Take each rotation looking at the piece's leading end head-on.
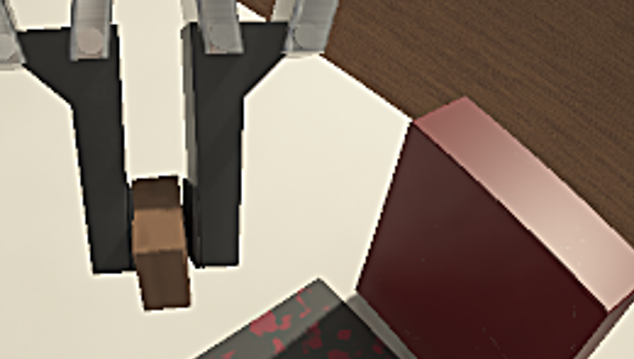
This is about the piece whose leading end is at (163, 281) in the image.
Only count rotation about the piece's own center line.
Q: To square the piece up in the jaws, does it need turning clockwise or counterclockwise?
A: Clockwise

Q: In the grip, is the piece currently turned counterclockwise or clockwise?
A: Counterclockwise
